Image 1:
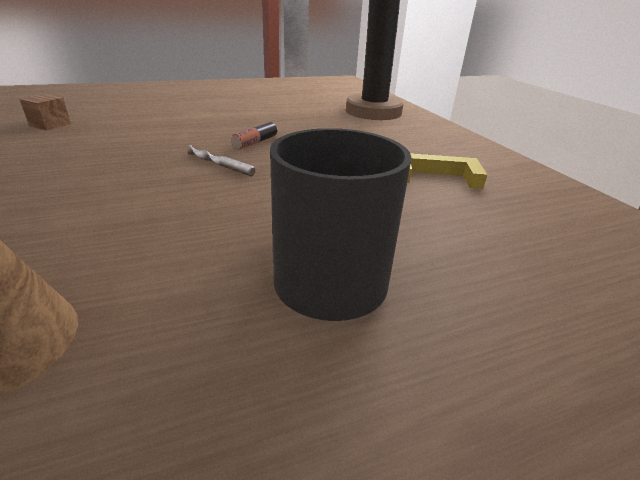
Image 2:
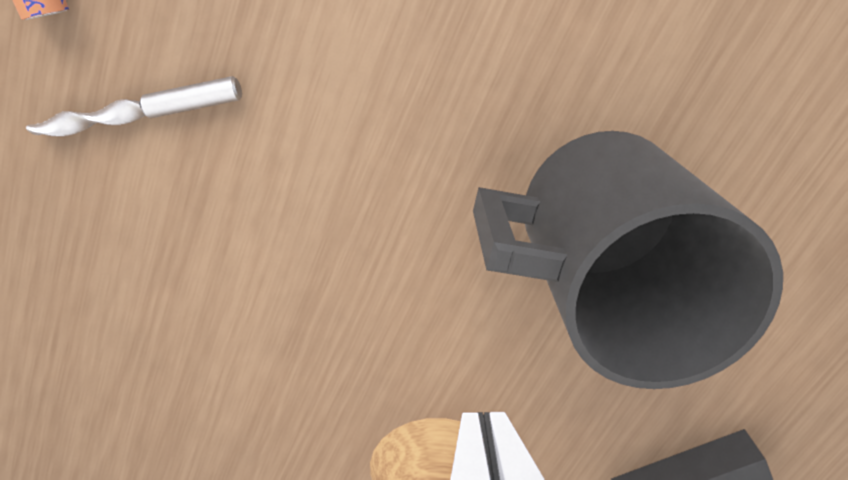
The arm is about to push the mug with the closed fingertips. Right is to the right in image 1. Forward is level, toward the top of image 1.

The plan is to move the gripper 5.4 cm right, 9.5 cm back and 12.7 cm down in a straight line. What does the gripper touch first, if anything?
The mug
